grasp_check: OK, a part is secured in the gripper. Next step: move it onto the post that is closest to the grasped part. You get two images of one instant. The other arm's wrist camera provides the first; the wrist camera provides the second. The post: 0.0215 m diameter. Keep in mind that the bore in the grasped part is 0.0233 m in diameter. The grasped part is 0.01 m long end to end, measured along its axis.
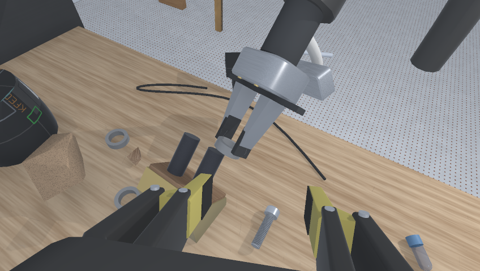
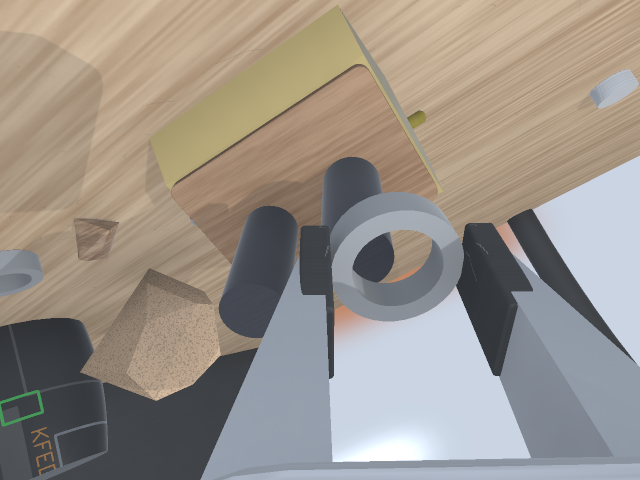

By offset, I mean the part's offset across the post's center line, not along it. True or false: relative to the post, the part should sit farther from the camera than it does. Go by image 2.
True

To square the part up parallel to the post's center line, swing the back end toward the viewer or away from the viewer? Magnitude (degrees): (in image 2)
Toward, 1°

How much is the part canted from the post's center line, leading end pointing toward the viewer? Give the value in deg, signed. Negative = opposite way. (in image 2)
1

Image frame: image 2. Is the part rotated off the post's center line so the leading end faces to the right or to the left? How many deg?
Left, 6°

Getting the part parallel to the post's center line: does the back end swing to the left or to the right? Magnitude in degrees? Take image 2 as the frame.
Left, 6°
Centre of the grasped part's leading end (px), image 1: (226,151)
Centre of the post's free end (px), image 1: (216,151)
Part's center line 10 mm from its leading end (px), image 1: (231,144)
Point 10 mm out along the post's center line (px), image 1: (220,143)
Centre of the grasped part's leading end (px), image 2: (389,248)
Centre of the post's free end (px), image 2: (356,258)
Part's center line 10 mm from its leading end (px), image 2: (397,269)
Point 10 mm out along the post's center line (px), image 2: (358,278)
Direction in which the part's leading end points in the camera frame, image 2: [-0.09, -0.52, 0.85]
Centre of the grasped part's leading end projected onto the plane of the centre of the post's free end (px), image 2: (387,236)
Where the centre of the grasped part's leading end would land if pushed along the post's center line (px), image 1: (224,155)

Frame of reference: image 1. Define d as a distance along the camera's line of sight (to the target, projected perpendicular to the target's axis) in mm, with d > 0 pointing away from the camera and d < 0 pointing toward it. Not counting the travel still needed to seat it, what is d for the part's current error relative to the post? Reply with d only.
-2

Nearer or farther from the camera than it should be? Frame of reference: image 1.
nearer
